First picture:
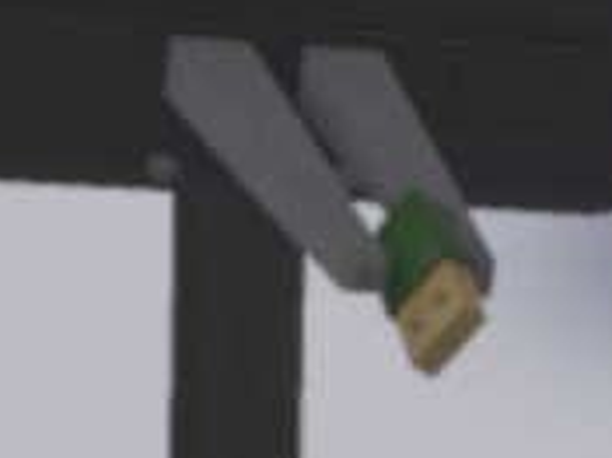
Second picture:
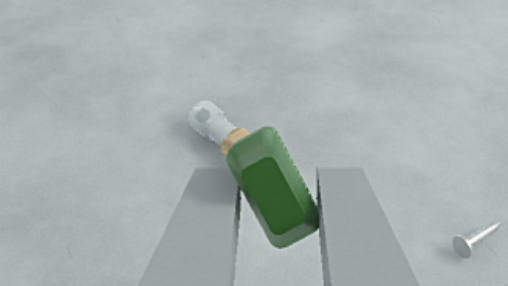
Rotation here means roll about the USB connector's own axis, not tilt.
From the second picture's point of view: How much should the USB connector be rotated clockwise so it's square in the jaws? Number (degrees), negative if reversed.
28
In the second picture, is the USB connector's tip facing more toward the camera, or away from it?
away
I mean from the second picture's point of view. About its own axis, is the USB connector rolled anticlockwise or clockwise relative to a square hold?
anticlockwise
